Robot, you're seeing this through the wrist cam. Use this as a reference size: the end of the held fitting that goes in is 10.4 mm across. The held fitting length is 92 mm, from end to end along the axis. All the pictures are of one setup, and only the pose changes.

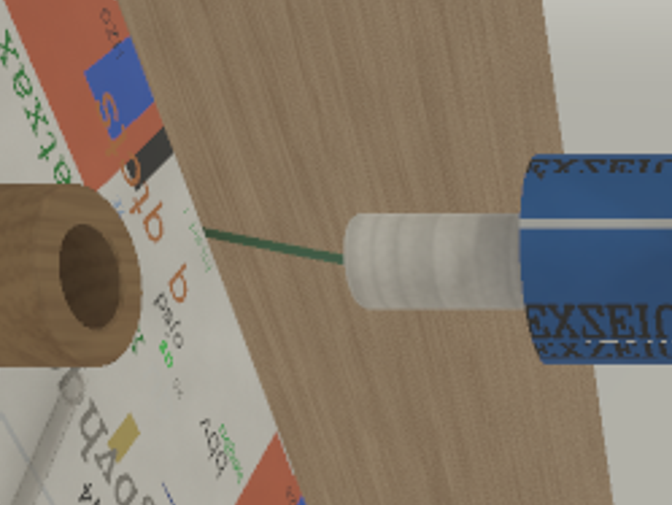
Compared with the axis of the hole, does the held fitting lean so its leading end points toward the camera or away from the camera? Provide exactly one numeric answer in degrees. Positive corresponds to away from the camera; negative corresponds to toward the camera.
0
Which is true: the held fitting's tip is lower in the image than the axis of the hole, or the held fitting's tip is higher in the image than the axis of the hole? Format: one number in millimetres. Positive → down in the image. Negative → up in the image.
-1.6
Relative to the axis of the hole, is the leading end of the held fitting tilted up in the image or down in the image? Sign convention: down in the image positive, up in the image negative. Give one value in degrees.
0
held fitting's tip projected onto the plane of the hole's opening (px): (90, 261)
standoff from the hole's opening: 29.8 mm

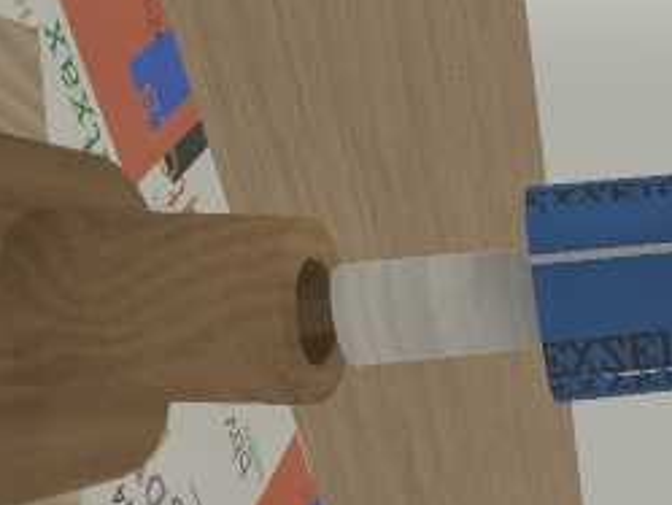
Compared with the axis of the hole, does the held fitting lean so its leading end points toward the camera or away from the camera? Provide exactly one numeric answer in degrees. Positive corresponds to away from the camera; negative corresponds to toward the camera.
-7
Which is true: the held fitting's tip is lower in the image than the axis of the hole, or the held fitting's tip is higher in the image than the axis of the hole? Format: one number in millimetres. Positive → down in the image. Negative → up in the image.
0.3
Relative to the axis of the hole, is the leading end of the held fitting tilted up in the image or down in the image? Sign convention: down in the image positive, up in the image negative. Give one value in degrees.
7
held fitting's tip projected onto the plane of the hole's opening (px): (303, 314)
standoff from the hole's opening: 4.2 mm

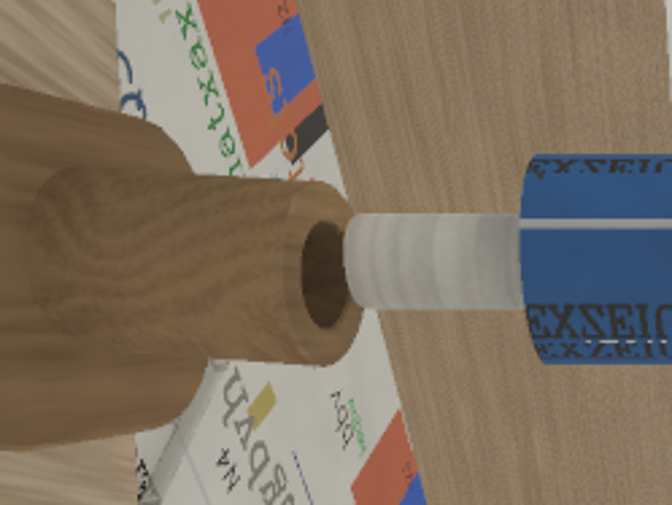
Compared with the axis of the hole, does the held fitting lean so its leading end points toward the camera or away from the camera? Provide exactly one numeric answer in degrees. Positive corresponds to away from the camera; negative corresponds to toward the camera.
-4
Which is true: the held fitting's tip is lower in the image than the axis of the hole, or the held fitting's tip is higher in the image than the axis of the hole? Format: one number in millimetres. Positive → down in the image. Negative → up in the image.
-1.7
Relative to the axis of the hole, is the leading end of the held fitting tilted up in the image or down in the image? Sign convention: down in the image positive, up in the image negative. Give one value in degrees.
4
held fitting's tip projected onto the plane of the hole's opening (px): (334, 260)
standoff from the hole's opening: 3.0 mm

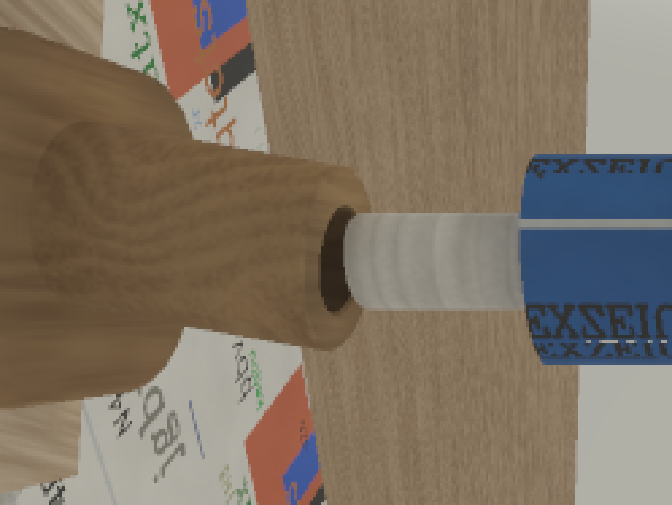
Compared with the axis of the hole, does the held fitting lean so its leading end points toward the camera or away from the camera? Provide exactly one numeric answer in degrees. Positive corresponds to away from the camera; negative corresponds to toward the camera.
1
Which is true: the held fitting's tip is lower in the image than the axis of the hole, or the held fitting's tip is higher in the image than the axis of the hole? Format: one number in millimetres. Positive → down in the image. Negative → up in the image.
-0.3
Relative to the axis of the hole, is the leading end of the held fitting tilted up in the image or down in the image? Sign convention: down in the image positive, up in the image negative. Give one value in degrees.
10
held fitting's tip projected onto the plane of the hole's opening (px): (347, 259)
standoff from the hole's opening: 1.5 mm

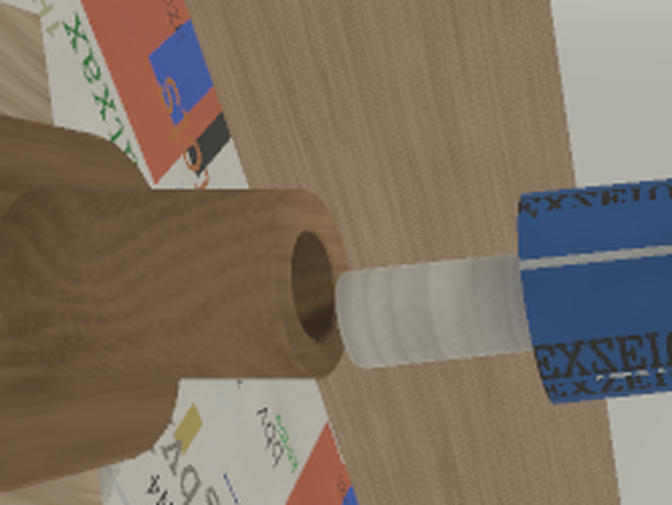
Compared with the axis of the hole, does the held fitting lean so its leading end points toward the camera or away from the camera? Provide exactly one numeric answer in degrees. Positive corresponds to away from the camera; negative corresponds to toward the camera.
-4
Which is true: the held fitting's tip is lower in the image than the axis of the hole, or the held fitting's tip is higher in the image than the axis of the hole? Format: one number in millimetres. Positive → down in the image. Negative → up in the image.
3.6
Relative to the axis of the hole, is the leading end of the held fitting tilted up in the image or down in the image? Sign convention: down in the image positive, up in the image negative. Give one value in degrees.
6
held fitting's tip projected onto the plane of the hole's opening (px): (321, 320)
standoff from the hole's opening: 3.3 mm

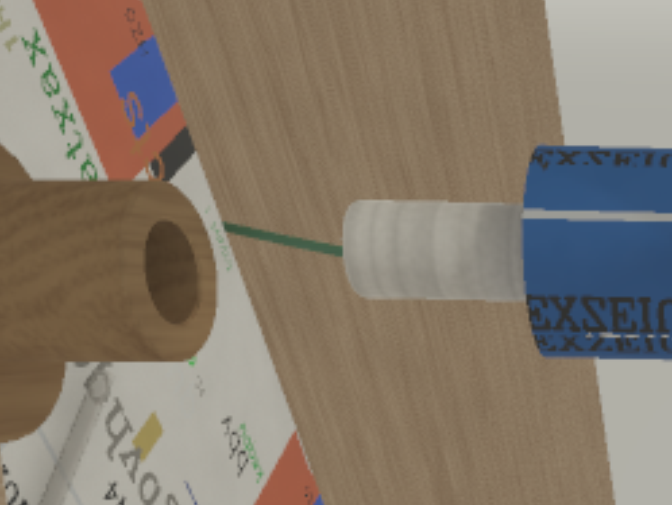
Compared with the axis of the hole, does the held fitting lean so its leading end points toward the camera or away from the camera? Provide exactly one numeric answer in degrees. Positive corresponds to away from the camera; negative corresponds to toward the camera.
-1
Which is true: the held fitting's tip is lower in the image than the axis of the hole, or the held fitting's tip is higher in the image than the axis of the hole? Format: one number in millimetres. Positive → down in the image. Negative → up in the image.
-2.5
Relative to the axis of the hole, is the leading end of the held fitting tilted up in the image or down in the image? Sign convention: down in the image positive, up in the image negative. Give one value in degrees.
-1
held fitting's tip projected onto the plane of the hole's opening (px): (160, 249)
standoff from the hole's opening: 21.6 mm

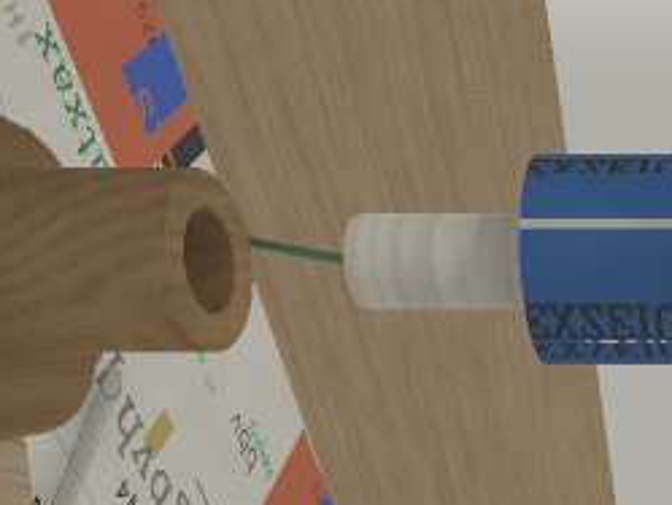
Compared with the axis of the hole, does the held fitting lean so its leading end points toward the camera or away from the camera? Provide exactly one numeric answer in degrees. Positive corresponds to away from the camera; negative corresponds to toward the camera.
0
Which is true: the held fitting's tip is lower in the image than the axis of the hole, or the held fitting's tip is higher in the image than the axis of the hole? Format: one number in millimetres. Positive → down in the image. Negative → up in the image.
0.0
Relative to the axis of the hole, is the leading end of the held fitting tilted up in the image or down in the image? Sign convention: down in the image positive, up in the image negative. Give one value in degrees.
0
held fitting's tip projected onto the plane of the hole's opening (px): (212, 261)
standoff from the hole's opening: 16.4 mm

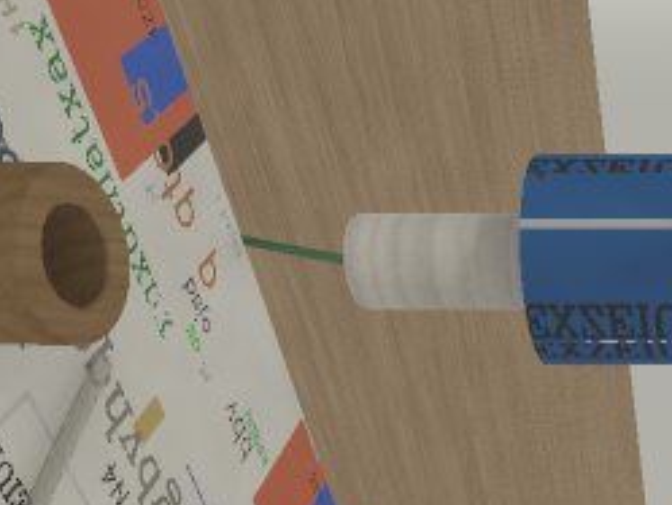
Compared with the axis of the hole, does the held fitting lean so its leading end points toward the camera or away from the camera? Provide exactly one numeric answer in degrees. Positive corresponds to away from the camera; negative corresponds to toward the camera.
-2
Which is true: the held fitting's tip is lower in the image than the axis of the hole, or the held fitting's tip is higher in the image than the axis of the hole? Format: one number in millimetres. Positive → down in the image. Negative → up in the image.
0.0
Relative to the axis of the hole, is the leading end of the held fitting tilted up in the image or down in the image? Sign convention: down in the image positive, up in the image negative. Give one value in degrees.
1
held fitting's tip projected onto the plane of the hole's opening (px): (78, 255)
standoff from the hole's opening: 31.7 mm
